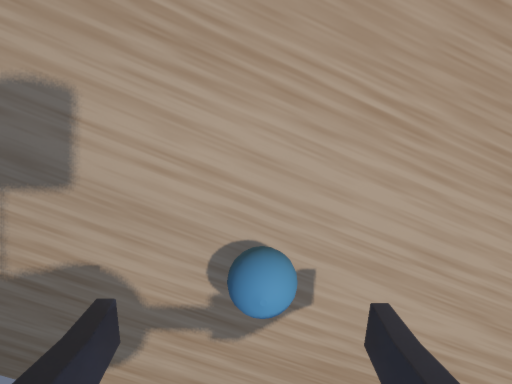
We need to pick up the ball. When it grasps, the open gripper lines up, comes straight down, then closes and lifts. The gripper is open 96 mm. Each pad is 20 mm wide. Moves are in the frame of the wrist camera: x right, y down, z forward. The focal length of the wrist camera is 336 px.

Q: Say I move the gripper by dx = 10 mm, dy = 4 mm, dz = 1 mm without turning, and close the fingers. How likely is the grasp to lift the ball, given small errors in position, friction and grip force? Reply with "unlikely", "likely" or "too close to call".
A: unlikely
